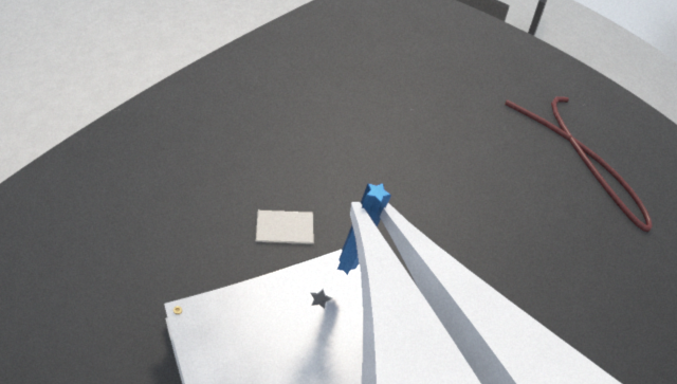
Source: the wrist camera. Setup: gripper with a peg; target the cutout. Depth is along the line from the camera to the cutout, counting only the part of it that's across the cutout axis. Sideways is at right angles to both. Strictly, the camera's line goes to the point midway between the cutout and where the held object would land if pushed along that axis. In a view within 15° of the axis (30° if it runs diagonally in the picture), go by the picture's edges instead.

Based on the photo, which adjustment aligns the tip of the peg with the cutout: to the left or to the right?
Left

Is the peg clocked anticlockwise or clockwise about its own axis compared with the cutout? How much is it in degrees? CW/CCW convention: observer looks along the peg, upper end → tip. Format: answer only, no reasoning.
Clockwise, 17 deg

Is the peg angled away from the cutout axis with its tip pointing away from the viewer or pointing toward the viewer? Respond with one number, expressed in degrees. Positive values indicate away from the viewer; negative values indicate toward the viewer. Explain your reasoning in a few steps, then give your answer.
If it were straight, the peg would be seen about 31° from end-on
It's seen about 33° from end-on
Its upper end leans 33 - 31 = 2° away from the viewer, so its tip points toward the viewer
Answer: -2

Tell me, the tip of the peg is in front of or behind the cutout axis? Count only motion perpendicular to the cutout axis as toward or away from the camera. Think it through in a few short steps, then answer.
Tip at (345, 266), cutout at (320, 298)
Gap along the axis ≈ 16.1 mm
Pushed straight in, it lands at (339, 282)
Its miss has a component of 21.3 px away from the viewer
Scale that way ≈ 1.85 px/mm
Offset = 21.3 / 1.85 = 11.5 mm
Answer: Behind

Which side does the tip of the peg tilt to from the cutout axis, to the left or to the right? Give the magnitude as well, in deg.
Left, 2 deg
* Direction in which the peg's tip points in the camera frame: [-0.02, 0.70, 0.72]
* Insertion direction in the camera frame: [0.04, 0.68, 0.73]
